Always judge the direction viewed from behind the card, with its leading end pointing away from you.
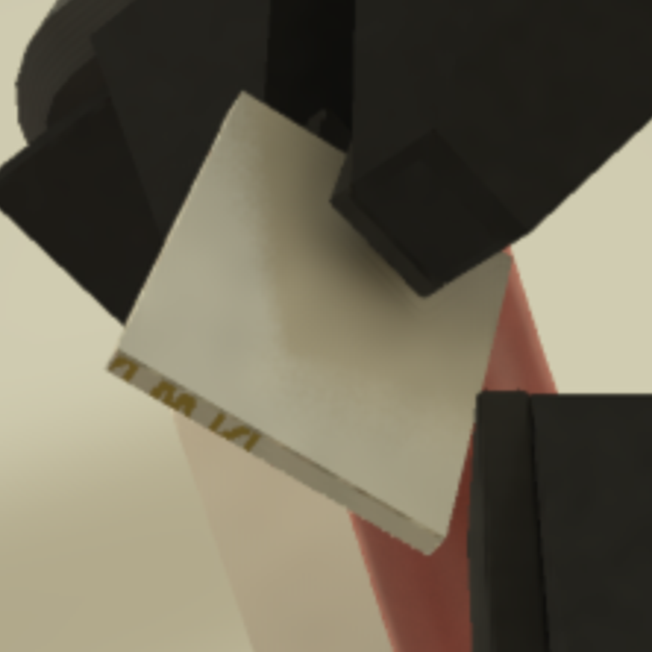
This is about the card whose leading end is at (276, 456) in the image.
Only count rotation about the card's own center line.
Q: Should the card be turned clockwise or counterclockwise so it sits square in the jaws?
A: Counterclockwise
